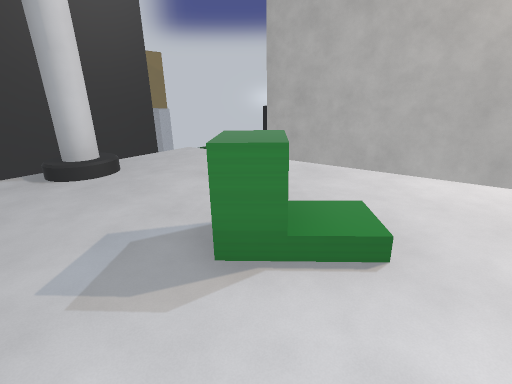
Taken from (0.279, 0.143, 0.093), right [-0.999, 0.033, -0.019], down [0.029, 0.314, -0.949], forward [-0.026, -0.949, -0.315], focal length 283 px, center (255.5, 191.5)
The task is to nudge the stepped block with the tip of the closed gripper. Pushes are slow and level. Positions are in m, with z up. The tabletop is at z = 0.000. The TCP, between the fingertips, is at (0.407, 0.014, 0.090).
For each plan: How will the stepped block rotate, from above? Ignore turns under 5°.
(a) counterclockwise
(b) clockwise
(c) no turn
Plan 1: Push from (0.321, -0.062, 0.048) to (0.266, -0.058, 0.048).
b
